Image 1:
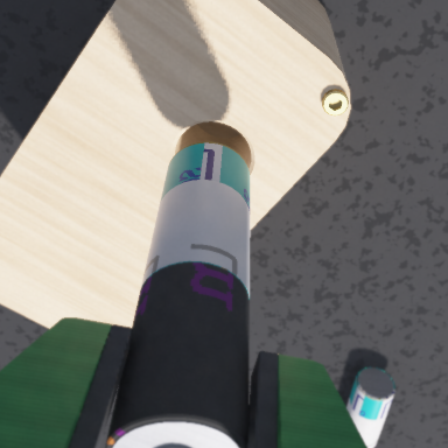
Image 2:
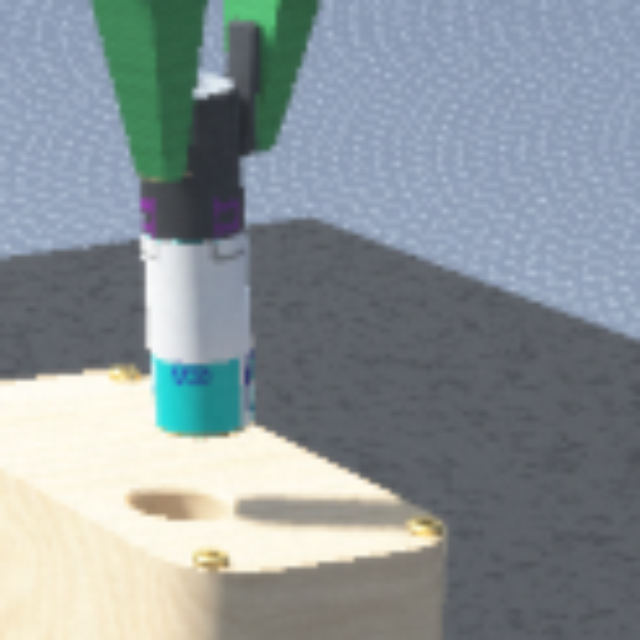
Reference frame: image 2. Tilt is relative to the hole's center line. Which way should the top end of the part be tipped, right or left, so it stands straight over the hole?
It should be tipped right.
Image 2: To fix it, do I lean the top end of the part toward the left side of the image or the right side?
Right side
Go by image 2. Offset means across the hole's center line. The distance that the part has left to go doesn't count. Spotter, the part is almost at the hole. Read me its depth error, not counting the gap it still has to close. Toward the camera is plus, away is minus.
+1.8 mm
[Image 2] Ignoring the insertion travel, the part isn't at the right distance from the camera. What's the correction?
Move it farther from the camera.
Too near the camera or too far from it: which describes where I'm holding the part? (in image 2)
Too near the camera.
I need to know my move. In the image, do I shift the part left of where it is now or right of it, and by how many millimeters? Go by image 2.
Left of it, 2.8 mm
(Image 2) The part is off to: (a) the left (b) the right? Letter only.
b
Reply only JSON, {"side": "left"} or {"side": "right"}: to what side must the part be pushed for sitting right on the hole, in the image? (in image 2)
{"side": "left"}
